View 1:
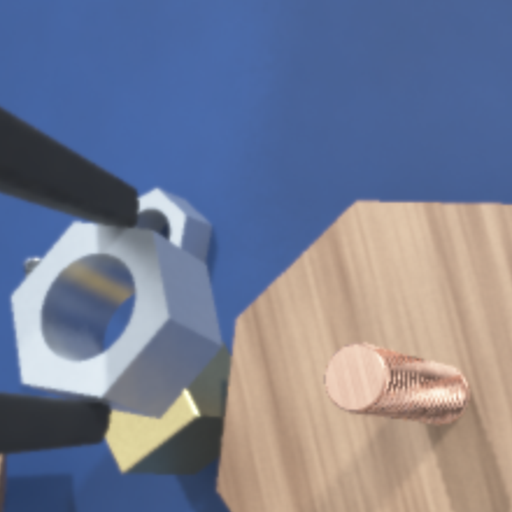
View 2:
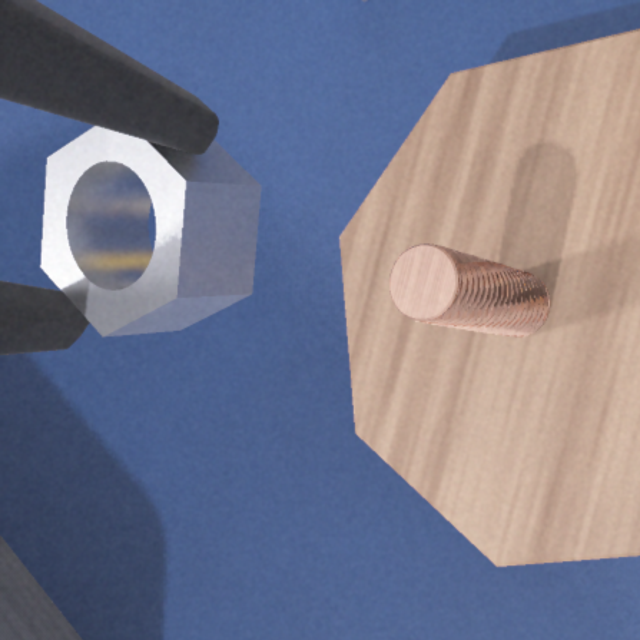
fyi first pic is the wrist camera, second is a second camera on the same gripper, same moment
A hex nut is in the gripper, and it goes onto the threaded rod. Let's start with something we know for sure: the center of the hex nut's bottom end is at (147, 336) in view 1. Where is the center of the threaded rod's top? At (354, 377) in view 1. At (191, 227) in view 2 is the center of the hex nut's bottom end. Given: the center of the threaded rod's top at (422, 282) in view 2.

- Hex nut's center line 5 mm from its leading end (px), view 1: (113, 319)
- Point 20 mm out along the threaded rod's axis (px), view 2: (329, 260)
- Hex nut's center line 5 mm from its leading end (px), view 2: (145, 226)
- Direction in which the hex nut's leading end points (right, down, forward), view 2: [0.44, -0.08, 0.89]
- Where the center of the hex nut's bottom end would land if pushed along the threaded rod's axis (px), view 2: (421, 280)
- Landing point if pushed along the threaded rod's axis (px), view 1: (355, 377)
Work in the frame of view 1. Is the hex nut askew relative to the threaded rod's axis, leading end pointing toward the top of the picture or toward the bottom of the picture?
Down
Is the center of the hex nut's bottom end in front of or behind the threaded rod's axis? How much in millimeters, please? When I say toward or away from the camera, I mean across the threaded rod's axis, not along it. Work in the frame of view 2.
Behind, 0.2 mm
